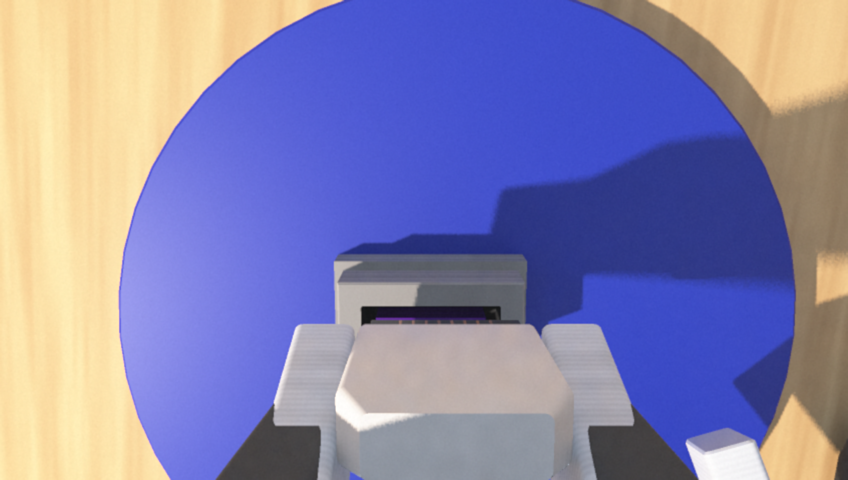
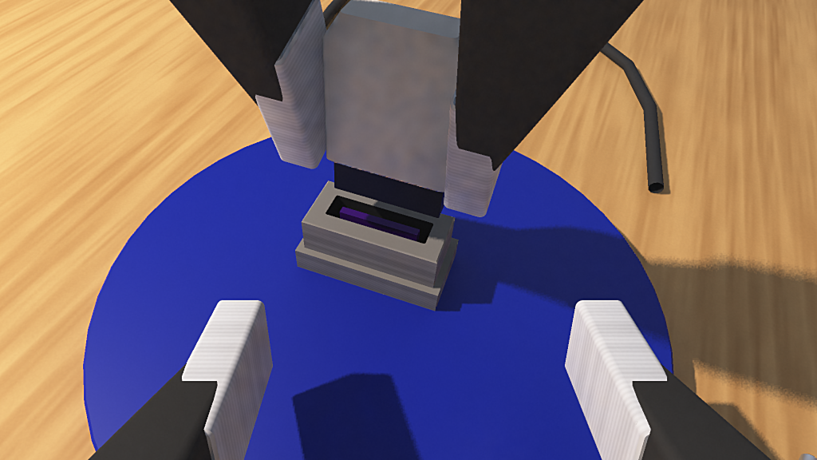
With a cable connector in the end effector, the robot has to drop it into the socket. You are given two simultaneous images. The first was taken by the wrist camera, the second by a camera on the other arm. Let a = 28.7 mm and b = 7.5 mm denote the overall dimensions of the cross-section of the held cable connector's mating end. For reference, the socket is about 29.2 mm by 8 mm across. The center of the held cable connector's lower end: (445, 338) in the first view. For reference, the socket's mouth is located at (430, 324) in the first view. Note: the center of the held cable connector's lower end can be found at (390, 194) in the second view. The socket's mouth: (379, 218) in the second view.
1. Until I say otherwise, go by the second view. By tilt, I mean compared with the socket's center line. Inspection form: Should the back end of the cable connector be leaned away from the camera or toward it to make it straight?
The back end should be leaned 3° toward the camera.
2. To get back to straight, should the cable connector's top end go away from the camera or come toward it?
Toward
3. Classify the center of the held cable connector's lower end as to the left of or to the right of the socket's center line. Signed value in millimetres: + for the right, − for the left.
2.6
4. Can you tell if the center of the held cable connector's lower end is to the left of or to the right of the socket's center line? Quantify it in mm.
Right, 2.6 mm
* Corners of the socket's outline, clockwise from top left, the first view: (360, 305), (501, 305), (500, 342), (361, 342)
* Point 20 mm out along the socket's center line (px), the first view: (432, 359)
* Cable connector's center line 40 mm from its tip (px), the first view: (454, 422)
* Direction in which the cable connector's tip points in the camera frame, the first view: [0.00, -0.14, 0.99]
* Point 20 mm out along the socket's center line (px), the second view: (381, 164)
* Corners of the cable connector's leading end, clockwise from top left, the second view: (345, 171), (446, 200), (438, 219), (334, 188)
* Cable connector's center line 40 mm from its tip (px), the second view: (401, 52)
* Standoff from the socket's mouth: 10.0 mm
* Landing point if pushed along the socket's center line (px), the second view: (388, 220)
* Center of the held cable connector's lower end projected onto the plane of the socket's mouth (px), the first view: (443, 322)
